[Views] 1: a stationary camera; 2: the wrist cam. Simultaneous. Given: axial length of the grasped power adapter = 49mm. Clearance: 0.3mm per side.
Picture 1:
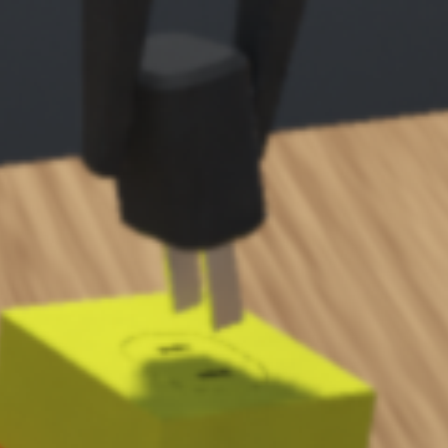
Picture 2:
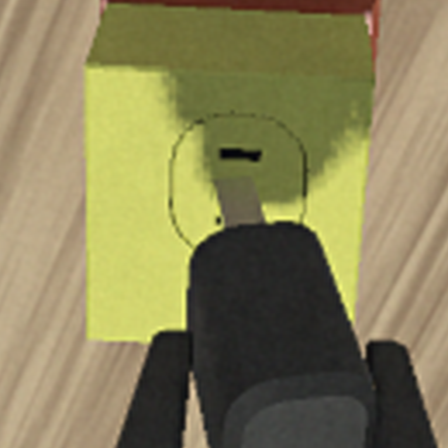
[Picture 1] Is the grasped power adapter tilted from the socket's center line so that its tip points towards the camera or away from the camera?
away

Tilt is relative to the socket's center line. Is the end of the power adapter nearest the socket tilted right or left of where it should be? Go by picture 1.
right

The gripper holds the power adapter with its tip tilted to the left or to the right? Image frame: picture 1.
The tip is tilted to the right.

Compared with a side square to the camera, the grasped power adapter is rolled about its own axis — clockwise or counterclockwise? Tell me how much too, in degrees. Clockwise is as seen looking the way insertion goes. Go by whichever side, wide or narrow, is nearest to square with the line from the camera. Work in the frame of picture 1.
counterclockwise, 31 deg
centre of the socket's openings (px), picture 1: (194, 361)
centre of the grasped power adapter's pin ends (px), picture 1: (207, 318)
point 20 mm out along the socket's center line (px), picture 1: (208, 255)
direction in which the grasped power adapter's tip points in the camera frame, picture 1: [0.14, 0.91, 0.39]
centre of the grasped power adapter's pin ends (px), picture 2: (229, 211)
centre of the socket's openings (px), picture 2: (238, 188)
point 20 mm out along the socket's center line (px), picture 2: (232, 259)
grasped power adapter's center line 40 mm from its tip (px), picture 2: (285, 406)
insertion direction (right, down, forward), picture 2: [0.01, -0.36, 0.93]
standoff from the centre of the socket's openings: 8.3 mm
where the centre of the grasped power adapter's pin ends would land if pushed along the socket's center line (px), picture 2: (231, 184)
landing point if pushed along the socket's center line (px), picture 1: (201, 361)
